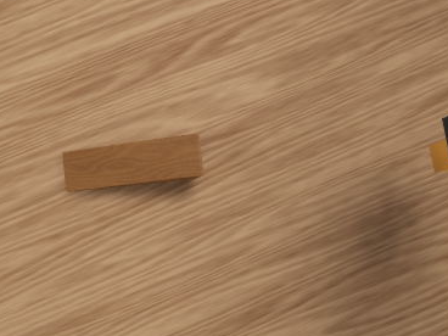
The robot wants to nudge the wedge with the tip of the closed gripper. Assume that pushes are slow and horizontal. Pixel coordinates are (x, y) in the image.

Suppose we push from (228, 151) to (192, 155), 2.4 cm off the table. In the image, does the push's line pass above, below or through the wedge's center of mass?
Through it

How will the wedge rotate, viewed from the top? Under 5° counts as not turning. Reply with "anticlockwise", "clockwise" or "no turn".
no turn
